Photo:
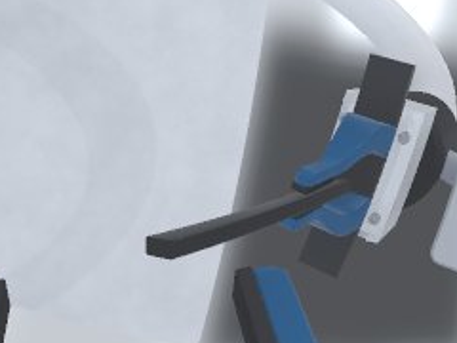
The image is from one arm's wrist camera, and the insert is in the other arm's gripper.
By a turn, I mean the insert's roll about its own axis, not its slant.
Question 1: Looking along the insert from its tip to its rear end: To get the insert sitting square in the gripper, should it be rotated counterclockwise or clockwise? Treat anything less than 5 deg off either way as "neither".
Clockwise
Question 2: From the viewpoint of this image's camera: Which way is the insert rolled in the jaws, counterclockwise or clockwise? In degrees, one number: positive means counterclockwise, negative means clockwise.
23
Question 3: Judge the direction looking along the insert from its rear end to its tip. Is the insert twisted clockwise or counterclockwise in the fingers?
Clockwise
